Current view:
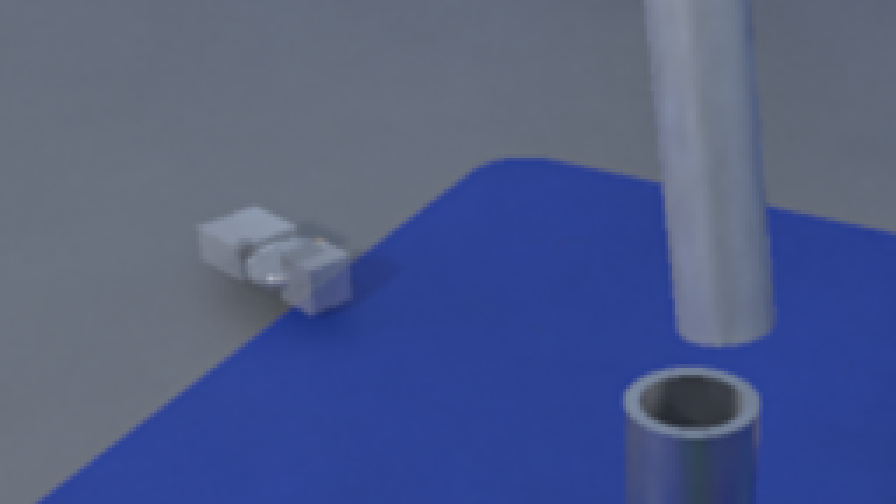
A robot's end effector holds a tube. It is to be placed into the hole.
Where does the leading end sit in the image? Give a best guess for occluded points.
(726, 324)

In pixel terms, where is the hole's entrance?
(692, 401)

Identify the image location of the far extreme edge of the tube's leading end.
(727, 304)

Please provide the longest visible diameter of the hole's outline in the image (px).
106

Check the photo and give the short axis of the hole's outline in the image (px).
54

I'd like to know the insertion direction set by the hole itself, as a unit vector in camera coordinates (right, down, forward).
[-0.07, 0.83, 0.55]

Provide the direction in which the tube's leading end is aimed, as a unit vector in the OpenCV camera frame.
[0.04, 0.87, 0.50]

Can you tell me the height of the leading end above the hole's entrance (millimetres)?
10.7

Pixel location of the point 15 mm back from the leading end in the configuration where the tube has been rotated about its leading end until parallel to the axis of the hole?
(730, 190)

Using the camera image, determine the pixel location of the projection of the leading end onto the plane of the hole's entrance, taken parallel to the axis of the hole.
(723, 414)

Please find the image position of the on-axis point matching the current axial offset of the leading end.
(694, 311)

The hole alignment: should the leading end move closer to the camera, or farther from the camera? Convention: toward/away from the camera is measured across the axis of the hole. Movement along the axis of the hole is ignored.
Farther

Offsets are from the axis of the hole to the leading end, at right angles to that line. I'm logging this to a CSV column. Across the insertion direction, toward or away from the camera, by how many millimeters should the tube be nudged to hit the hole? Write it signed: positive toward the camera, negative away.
-2.5

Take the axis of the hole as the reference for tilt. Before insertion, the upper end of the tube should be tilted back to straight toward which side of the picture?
Right

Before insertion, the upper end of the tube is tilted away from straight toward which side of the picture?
Left

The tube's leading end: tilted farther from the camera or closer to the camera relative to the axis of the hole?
Closer

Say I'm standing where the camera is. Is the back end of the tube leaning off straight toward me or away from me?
Away
